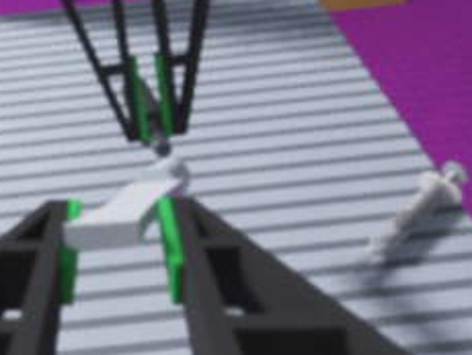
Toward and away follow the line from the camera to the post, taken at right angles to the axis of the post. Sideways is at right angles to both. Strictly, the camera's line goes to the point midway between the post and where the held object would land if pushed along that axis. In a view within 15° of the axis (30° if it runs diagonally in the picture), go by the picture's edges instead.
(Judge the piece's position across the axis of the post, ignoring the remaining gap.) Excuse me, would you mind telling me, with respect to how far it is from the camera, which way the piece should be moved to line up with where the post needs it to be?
Nearer the camera
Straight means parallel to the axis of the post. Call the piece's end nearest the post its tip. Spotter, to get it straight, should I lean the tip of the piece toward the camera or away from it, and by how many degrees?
Toward the camera, 15°
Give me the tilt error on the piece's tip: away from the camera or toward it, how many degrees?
Away from the camera, 15°
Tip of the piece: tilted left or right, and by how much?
Right by 13°
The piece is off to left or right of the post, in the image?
Left
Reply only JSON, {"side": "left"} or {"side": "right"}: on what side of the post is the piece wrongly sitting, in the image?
{"side": "left"}
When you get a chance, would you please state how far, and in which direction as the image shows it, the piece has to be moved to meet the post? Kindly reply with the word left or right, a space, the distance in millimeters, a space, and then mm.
right 1 mm
